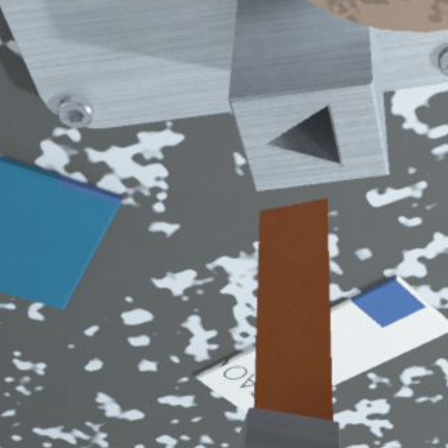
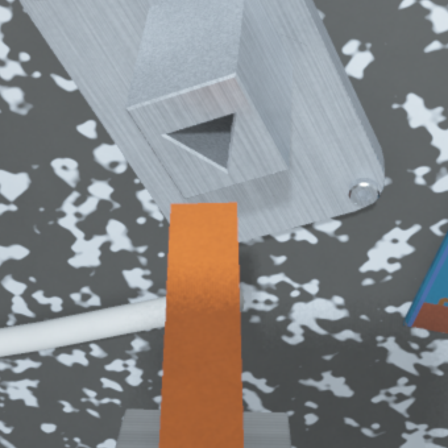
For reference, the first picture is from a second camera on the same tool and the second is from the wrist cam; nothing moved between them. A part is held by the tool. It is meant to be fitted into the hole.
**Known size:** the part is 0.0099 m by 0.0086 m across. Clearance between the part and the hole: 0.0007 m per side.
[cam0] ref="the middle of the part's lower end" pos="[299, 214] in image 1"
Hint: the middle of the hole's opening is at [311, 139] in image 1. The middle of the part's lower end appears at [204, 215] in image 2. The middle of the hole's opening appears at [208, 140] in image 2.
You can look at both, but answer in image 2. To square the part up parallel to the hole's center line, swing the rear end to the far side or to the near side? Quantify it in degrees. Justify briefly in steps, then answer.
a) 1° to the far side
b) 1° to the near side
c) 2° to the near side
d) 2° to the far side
Tip at [204, 215]
30 mm back along its center line: [202, 376]
If it were straight, that would be at [183, 380]
The difference has a component of 6.1 px to the near side
At about 4.73 px/mm, that's 6.1 / 4.73 = 1.3 mm
Its rear end leans asin(1.3 / 30) = 2° that way, so its tip points to the far side
Answer: d
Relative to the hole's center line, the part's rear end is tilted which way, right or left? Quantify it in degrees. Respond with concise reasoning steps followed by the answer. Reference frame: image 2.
Tip at [204, 215]
30 mm back along its center line: [202, 376]
If it were straight, that would be at [183, 380]
The difference has a component of 18.9 px right
At about 7.81 px/mm, that's 18.9 / 7.81 = 2.4 mm
Its rear end leans asin(2.4 / 30) = 5° that way, so its tip points left
Answer: Right, 5°
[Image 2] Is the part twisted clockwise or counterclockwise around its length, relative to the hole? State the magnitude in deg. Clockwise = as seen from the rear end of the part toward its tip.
Clockwise, 24°
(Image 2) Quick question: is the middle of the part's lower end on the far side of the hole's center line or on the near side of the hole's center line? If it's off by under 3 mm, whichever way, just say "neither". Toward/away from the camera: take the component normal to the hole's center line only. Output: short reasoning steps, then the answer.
Image 2: tip at [204, 215], hole at [208, 140]
Image 1: tip at [299, 214], hole at [311, 139]
Let g be the gap along the axis, d the offset away from image 2's camera, and s the offset to the right in image 2
s ≈ 0.9 mm
In image 2 it looks 11.2 mm out along the axis: 0.66 g + 0.75 d = 11.2
In image 1 it looks 10.5 mm out along the axis: 0.67 g - 0.26 d + 0.69 s = 10.5
Solving: g = 15.3 mm, d = 1.5 mm
Answer: neither
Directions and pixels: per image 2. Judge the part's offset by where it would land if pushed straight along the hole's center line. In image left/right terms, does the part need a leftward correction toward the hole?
Yes
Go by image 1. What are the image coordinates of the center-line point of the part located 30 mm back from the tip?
[299, 407]
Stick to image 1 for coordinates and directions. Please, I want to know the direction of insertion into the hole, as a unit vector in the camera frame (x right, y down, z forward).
[-0.03, -0.66, 0.75]
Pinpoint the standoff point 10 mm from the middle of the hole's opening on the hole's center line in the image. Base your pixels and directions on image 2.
[202, 183]
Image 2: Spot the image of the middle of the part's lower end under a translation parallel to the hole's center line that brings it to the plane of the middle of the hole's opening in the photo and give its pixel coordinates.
[213, 148]
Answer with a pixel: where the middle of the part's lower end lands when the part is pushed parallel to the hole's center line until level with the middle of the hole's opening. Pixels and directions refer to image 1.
[300, 141]
